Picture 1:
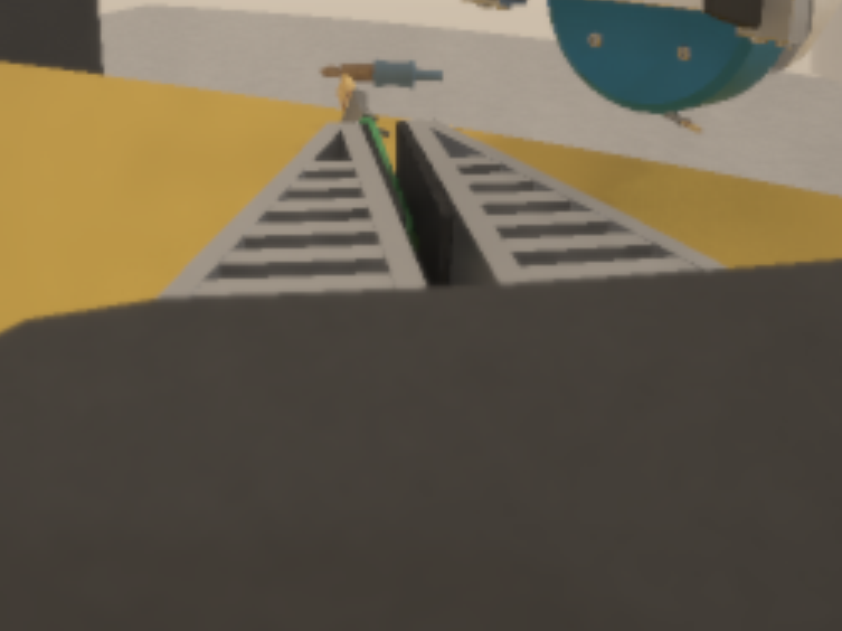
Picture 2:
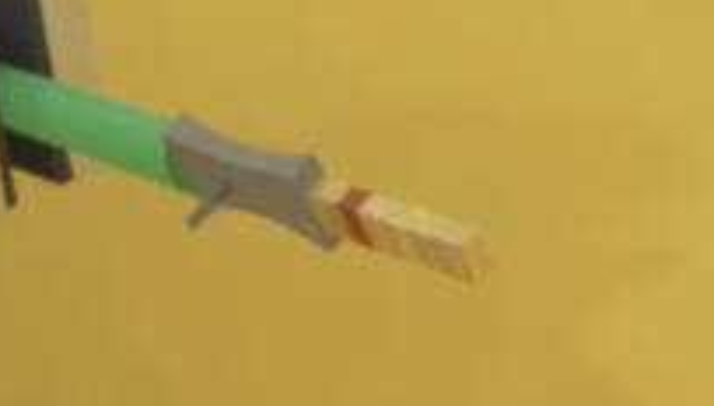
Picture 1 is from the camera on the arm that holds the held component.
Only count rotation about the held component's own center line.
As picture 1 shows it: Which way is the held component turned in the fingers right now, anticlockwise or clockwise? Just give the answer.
clockwise
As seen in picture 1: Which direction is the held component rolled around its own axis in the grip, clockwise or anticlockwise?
clockwise
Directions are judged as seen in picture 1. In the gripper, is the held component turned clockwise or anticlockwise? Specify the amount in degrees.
21° clockwise
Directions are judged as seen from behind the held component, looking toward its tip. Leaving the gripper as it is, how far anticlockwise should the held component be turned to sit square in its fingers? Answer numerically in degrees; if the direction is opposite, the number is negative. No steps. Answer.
21
